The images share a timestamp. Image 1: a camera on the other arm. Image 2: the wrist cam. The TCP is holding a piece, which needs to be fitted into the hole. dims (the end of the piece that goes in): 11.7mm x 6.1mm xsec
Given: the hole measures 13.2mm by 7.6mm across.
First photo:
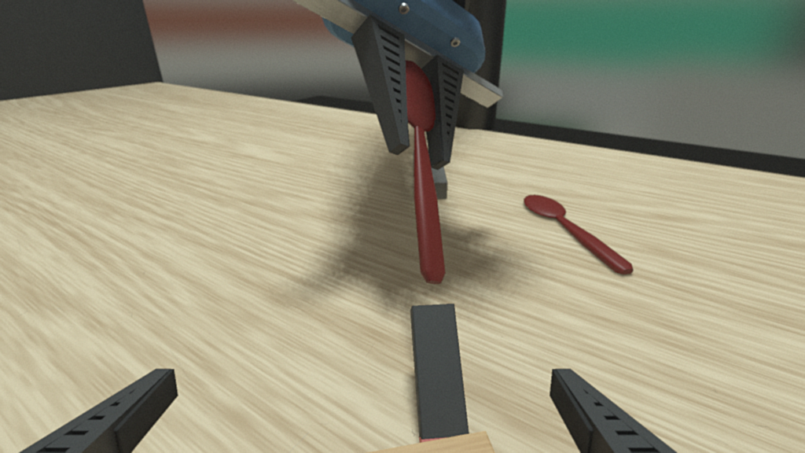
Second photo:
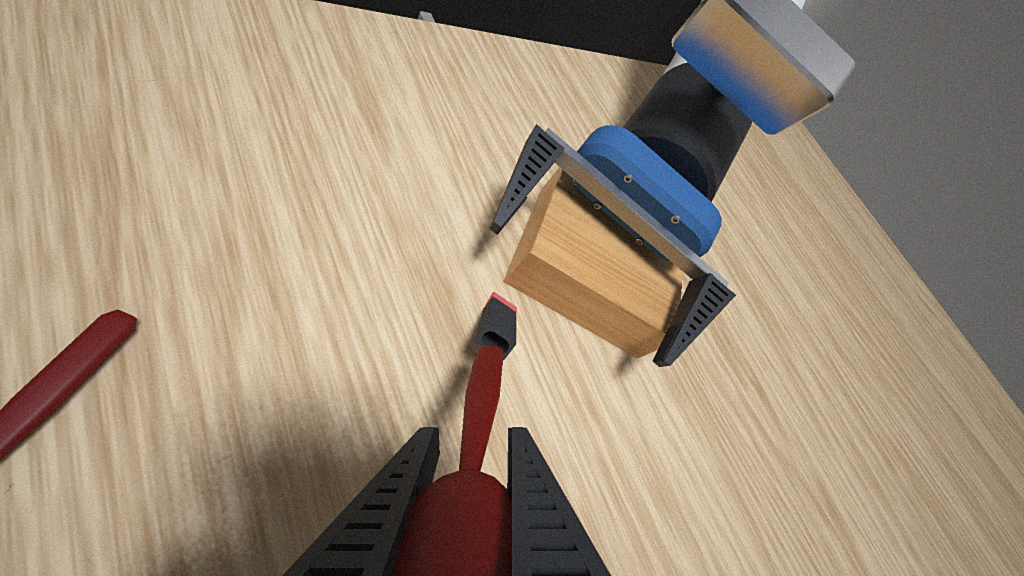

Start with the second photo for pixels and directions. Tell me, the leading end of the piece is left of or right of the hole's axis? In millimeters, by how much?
Left, 1.8 mm
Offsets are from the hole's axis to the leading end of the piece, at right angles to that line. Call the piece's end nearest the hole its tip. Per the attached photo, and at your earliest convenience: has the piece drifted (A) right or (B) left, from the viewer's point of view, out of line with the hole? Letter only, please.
B
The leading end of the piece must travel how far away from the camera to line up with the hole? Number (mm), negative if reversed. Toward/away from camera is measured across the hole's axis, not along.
0.5
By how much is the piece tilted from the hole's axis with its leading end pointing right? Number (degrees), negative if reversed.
0.6
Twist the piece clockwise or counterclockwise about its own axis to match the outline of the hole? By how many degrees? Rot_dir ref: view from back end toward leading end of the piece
Clockwise, 35.6 degrees
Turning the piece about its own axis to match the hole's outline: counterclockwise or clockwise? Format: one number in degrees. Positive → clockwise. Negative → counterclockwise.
35.6
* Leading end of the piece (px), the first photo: (434, 282)
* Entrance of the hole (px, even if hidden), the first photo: (431, 307)
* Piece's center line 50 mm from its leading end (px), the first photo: (423, 173)
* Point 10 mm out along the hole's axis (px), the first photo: (429, 282)
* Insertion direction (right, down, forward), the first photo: [0.07, 0.92, -0.38]
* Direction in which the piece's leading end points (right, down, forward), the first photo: [0.07, 0.92, -0.39]
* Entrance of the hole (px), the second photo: (495, 342)
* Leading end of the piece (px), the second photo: (490, 349)
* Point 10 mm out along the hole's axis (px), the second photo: (494, 351)
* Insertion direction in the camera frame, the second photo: [0.01, -0.25, 0.97]
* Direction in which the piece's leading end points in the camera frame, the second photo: [0.02, -0.27, 0.96]
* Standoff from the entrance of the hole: 9.8 mm
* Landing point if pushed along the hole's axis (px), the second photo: (491, 340)
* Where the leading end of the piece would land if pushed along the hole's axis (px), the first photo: (436, 307)
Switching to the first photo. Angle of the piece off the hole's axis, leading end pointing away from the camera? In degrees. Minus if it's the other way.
-1.0
